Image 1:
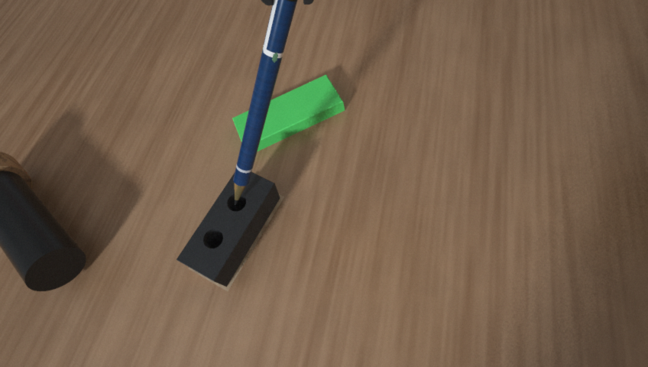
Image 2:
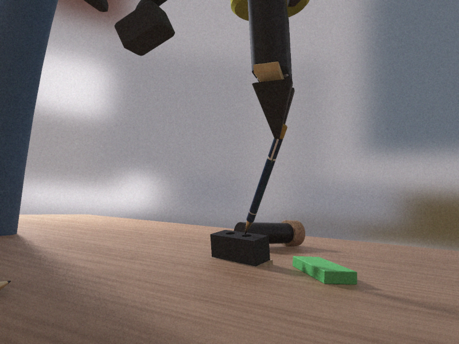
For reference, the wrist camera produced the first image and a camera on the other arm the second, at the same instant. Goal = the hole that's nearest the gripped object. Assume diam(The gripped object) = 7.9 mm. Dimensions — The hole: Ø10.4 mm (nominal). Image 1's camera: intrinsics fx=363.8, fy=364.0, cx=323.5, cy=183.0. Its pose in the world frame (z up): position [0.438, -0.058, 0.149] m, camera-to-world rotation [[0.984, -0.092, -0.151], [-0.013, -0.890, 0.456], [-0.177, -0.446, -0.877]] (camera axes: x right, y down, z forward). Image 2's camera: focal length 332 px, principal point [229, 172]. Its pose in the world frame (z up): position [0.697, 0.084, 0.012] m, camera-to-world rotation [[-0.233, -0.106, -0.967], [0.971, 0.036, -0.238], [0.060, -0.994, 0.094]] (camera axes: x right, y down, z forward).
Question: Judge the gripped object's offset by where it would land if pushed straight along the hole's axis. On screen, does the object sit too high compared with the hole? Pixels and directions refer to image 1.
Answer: No

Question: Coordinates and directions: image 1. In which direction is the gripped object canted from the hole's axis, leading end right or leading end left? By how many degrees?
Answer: left, 19 degrees

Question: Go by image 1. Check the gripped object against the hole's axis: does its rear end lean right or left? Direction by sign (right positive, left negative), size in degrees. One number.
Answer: +19

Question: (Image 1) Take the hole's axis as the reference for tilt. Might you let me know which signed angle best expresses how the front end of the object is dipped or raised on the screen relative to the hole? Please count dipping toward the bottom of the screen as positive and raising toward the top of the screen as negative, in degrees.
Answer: +24°

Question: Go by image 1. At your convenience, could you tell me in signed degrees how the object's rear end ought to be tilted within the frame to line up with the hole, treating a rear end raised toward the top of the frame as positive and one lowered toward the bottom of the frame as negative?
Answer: -24°
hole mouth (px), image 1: [236, 202]
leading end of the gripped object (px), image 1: [235, 204]
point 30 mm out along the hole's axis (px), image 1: [221, 181]
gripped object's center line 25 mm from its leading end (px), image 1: [243, 171]
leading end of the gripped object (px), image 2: [245, 234]
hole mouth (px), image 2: [246, 235]
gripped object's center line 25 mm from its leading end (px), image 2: [252, 214]
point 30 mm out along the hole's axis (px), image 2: [245, 206]
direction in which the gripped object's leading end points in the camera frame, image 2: [-0.25, 0.85, 0.46]
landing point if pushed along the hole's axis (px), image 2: [245, 235]
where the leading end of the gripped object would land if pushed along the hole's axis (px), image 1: [235, 205]
